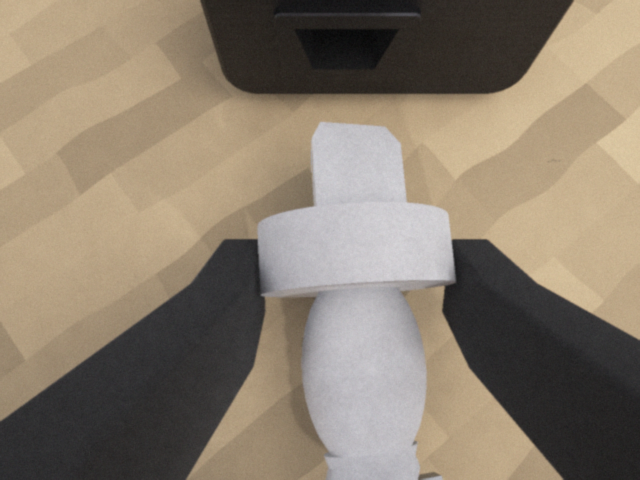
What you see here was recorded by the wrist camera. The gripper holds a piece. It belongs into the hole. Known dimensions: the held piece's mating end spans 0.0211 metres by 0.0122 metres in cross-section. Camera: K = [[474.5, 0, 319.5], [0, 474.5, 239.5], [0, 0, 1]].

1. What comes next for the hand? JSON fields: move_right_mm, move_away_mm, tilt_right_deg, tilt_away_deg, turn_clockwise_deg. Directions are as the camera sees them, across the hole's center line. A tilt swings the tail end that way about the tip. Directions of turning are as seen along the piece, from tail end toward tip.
{"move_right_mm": 0.1, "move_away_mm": -0.3, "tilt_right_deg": -3, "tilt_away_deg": -7, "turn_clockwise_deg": -18}
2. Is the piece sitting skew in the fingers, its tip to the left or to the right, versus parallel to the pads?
Left
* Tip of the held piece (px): [346, 132]
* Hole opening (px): [345, 50]
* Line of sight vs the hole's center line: 51 deg
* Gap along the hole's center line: 23 mm
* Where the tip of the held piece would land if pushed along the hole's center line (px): [344, 51]
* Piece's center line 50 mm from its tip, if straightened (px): [350, 351]
